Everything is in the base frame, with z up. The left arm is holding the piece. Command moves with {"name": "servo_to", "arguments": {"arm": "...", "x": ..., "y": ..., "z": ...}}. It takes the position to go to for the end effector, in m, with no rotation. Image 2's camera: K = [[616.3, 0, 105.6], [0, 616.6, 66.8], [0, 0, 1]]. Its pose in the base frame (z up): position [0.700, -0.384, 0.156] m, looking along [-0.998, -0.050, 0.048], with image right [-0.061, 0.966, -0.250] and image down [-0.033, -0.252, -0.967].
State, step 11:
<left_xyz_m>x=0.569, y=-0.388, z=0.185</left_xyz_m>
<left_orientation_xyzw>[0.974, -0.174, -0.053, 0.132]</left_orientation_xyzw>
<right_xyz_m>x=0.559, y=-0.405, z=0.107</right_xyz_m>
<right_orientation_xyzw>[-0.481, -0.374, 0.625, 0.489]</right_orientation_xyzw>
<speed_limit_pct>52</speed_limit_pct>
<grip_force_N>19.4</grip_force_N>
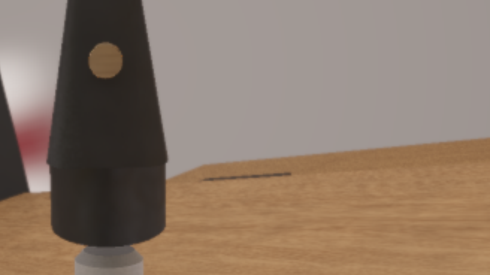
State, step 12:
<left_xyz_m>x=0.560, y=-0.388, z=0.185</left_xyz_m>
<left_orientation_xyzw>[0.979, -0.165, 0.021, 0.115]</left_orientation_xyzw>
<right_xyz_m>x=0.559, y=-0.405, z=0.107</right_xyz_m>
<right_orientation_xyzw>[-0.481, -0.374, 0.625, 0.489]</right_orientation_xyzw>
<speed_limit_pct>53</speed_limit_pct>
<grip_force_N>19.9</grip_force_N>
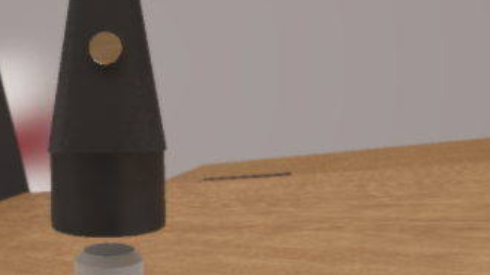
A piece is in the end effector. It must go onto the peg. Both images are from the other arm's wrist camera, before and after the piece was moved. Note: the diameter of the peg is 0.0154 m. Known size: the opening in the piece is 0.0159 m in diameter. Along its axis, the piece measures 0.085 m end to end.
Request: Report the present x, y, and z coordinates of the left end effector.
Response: x=0.560, y=-0.388, z=0.185
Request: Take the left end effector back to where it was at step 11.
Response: {"name": "servo_to", "arguments": {"arm": "left", "x": 0.569, "y": -0.388, "z": 0.185}}
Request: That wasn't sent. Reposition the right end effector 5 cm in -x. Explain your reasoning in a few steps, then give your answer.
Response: Now at x=0.559, y=-0.405, z=0.107
Move by x=-0.050, y=0.000, z=0.000
x: 0.559 - 0.050 = 0.509
y: -0.405 + 0.000 = -0.405
z: 0.107 + 0.000 = 0.107
So: {"name": "servo_to", "arguments": {"arm": "right", "x": 0.509, "y": -0.405, "z": 0.107}}
